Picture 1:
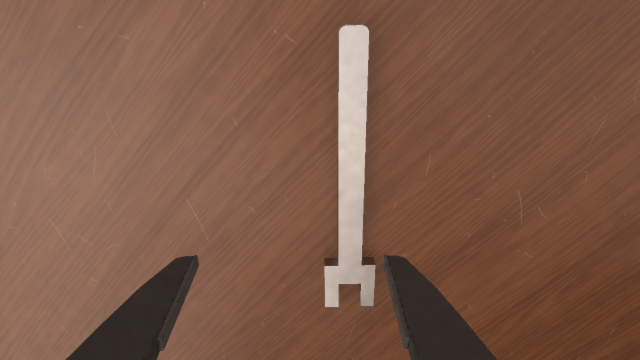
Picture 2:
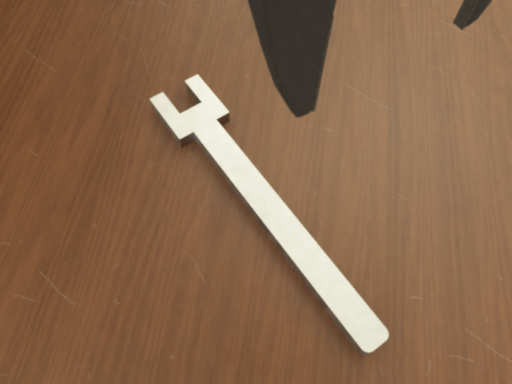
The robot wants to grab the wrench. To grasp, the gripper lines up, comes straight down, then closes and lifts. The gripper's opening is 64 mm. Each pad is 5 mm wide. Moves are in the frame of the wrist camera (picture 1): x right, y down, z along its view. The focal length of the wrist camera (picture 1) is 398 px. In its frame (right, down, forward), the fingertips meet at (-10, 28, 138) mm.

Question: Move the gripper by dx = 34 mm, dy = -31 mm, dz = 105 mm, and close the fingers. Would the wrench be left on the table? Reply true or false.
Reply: false

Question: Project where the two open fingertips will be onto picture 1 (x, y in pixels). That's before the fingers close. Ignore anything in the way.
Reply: (306, 174) and (411, 174)
